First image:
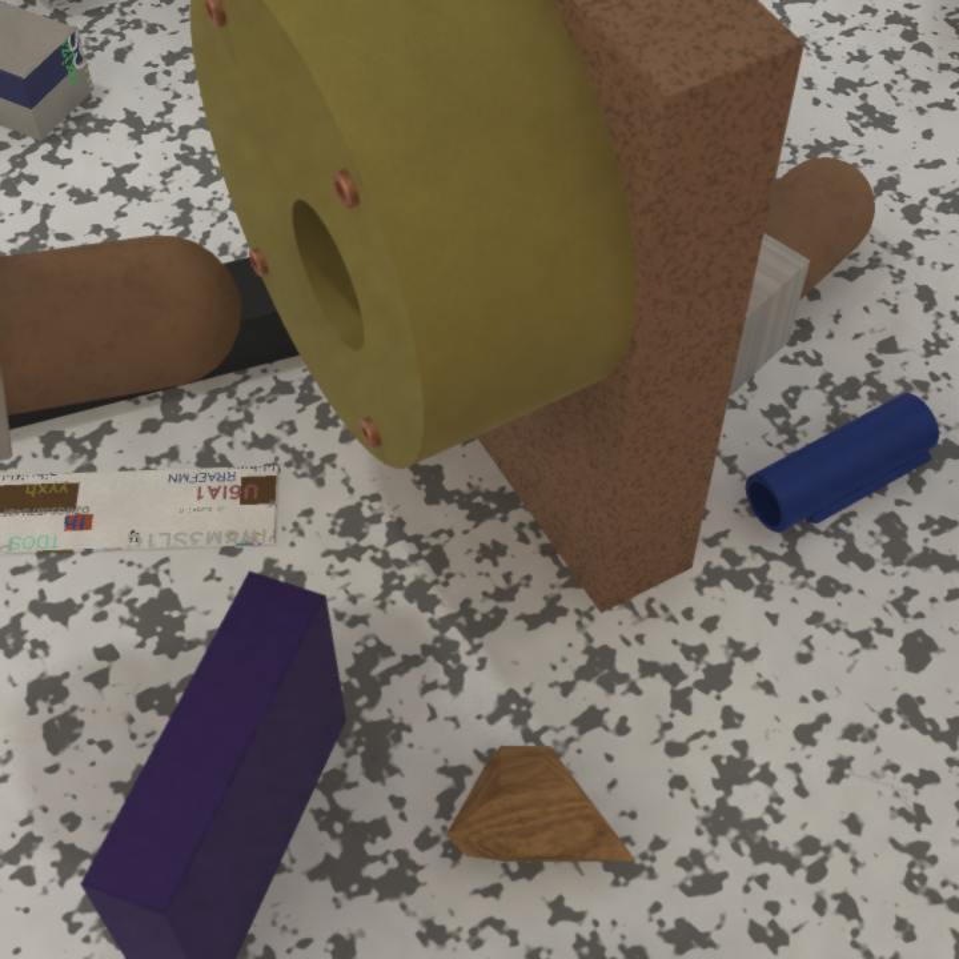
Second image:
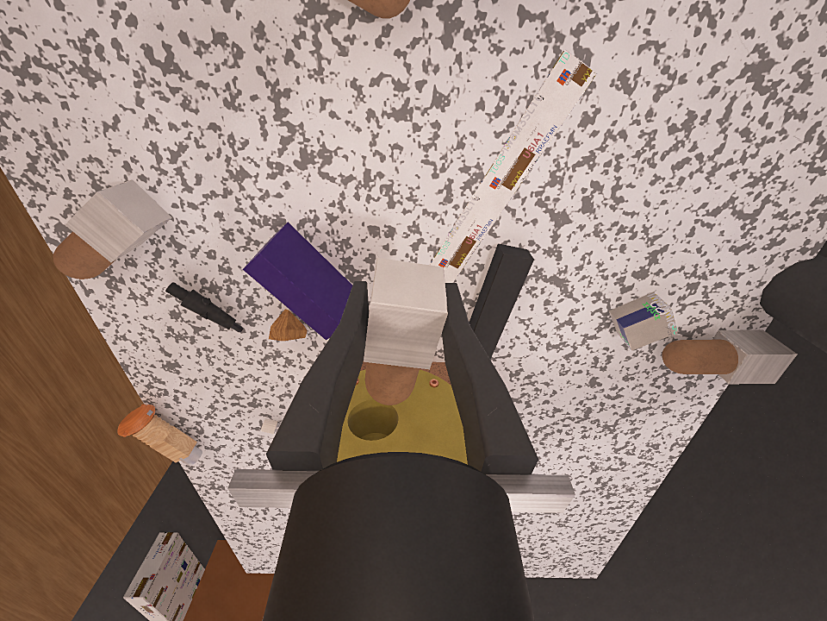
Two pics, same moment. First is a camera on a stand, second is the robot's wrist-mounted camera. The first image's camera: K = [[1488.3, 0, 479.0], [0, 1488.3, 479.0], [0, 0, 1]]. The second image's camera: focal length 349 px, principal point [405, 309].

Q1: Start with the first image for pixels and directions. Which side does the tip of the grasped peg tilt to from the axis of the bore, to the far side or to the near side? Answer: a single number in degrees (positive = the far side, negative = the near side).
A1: 2

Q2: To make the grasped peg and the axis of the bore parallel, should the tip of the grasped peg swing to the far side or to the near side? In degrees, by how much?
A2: 2 deg to the near side

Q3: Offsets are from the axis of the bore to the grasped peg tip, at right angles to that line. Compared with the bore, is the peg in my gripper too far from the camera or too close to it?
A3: It's too far from the camera.

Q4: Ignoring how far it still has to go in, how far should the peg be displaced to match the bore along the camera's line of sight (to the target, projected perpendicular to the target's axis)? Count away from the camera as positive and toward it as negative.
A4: -10.3 mm

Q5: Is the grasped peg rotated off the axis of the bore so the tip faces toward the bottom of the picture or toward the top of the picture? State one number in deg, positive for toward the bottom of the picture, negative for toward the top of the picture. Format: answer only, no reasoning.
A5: 12

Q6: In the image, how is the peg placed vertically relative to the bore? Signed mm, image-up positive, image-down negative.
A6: +2.2 mm

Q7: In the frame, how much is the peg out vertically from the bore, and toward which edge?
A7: 2.2 mm, toward the top edge

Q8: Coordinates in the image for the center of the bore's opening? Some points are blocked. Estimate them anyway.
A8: [327, 276]

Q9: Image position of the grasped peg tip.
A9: [237, 299]

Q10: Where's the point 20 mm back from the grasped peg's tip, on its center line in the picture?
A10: [134, 315]

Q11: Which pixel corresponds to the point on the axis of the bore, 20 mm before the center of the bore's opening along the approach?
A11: [231, 314]

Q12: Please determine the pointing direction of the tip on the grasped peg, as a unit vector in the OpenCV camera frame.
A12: [0.92, -0.19, 0.34]

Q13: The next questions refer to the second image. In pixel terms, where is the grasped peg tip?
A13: [387, 393]

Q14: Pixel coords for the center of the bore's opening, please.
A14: [373, 418]

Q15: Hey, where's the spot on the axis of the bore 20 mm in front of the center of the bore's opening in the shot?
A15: [371, 395]

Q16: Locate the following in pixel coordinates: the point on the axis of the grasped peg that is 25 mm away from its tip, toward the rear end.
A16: [392, 367]

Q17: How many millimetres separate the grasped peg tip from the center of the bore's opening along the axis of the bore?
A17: 16.0 mm

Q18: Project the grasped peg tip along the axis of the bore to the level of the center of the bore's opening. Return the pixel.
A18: [387, 411]

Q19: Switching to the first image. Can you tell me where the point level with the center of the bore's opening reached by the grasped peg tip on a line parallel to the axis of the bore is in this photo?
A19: [311, 270]
